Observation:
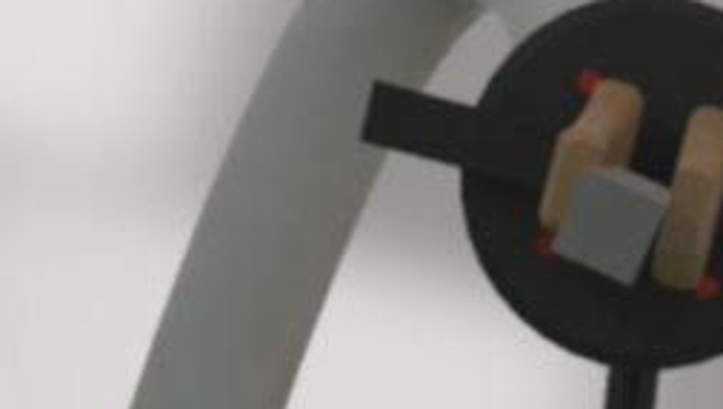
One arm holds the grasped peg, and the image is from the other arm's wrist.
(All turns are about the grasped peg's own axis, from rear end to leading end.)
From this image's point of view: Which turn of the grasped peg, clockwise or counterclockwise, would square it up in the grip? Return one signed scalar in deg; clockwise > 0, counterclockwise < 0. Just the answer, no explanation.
-10
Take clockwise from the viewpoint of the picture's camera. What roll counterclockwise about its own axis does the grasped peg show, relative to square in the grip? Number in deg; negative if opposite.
-10
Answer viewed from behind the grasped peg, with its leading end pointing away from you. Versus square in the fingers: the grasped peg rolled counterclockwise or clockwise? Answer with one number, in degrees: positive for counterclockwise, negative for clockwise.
+10
